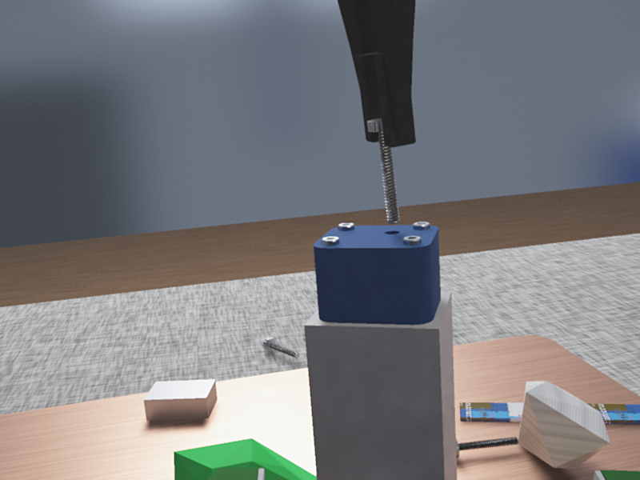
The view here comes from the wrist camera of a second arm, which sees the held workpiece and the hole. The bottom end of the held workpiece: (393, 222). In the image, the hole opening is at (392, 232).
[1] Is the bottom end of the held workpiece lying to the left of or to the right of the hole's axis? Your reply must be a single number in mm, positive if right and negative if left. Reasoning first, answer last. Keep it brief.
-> Tip at (393, 222), hole at (392, 232)
Gap along the axis ≈ 3.4 mm
Pushed straight in, it lands at (394, 232)
Its miss has a component of 2.3 px right
Scale that way ≈ 3.12 px/mm
Offset = 2.3 / 3.12 = 0.7 mm
Final answer: 0.7
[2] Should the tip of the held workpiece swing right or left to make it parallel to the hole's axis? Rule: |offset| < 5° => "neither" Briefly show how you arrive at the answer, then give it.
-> Tip at (393, 222)
20 mm back along its center line: (387, 160)
If it were straight, that would be at (390, 159)
The difference has a component of 3.8 px left
At about 3.2 px/mm, that's 3.8 / 3.2 = 1.2 mm
Its top leans asin(1.2 / 20) = 3° that way, so its tip points right
Final answer: neither
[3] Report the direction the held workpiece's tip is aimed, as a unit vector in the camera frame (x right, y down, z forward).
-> [0.14, 0.95, 0.27]
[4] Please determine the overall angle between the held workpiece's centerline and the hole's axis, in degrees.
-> 5°
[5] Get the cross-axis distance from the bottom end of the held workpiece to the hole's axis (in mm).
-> 0.7 mm
